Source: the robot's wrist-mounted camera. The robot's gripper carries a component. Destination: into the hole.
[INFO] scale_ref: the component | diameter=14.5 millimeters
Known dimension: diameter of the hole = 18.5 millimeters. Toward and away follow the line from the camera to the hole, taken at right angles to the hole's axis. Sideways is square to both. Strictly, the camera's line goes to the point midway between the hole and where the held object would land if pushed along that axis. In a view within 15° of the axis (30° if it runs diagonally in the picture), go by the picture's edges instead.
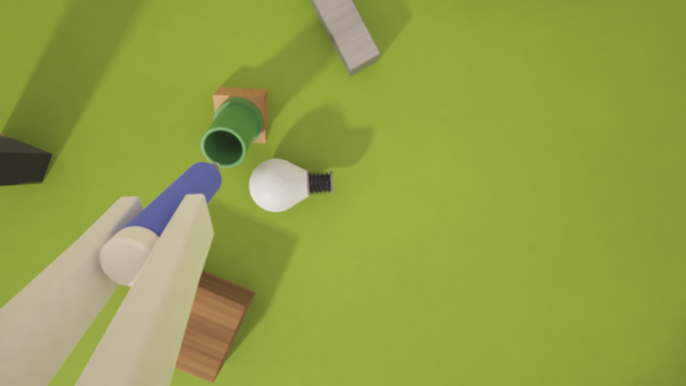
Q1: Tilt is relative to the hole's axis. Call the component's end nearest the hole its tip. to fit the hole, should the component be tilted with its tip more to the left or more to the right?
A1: left
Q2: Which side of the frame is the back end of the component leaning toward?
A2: Left
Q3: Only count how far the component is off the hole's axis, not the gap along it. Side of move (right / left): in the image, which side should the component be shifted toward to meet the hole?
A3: Left
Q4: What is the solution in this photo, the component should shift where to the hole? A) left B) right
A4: A
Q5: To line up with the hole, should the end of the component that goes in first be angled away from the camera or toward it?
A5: toward
